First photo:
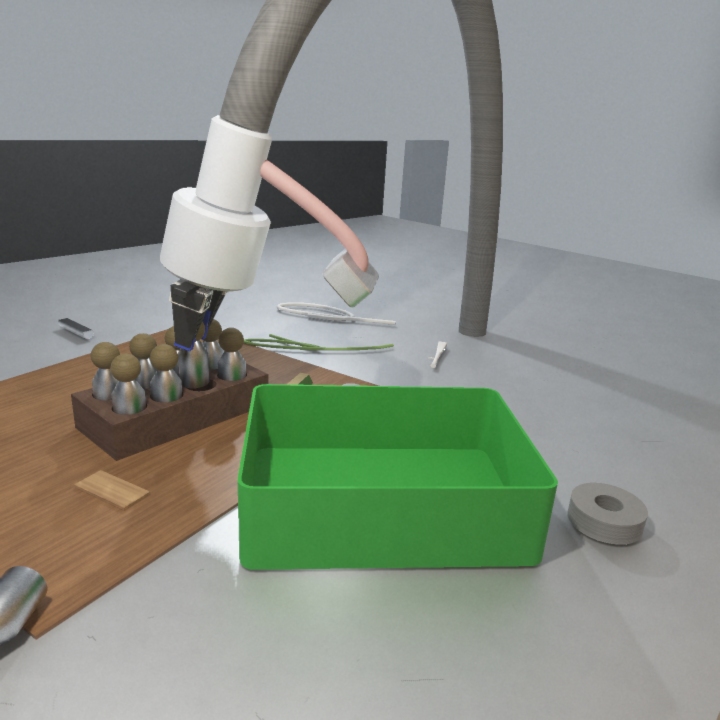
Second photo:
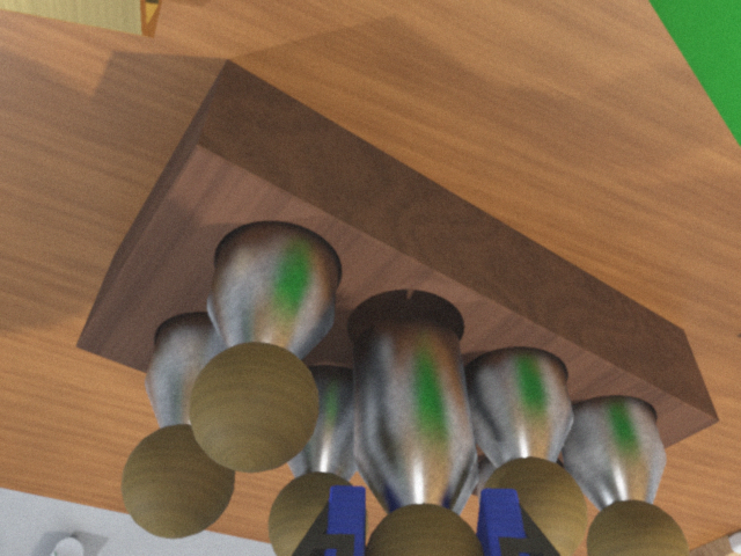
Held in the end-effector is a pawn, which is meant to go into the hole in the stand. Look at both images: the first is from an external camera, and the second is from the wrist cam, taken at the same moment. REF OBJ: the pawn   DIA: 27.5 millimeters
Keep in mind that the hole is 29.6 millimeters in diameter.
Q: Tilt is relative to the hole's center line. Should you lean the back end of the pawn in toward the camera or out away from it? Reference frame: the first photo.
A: away
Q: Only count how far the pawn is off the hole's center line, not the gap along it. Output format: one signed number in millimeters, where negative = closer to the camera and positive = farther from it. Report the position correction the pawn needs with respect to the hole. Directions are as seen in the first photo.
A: -1.9
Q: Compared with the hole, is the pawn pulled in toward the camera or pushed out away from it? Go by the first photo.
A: Pushed out
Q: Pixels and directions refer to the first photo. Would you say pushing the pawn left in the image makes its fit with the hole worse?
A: Yes
